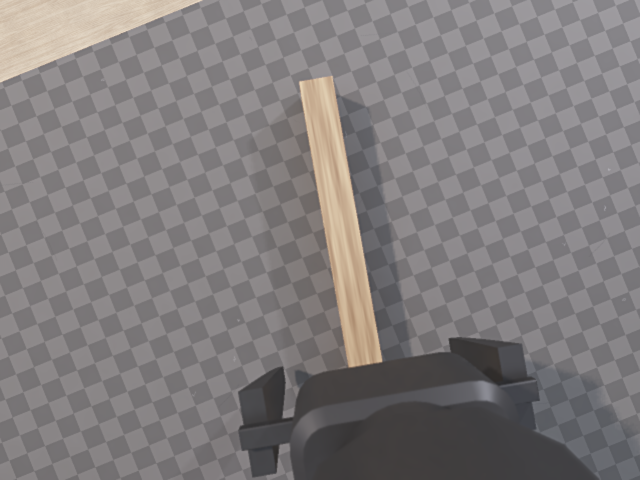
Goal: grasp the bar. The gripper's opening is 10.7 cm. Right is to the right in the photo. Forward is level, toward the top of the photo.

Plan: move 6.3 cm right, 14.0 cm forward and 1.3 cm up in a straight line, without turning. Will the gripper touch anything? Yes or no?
Yes
